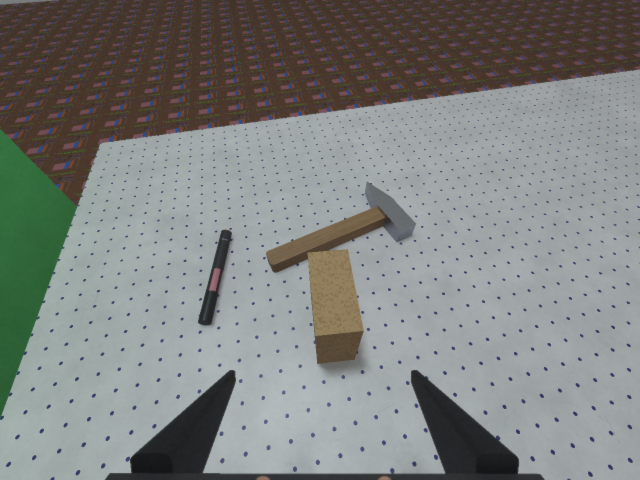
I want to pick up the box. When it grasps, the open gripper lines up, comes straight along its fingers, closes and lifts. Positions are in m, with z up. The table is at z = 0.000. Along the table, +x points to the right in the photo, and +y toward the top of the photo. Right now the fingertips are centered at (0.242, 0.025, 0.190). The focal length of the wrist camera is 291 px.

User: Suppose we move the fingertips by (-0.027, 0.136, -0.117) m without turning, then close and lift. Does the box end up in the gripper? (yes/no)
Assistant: no

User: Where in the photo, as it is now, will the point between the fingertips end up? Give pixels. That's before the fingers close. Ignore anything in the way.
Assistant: (298, 267)

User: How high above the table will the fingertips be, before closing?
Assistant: 0.074 m

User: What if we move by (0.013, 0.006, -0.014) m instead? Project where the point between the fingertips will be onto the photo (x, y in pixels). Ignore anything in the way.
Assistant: (346, 369)

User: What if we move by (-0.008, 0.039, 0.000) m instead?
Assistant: (309, 304)
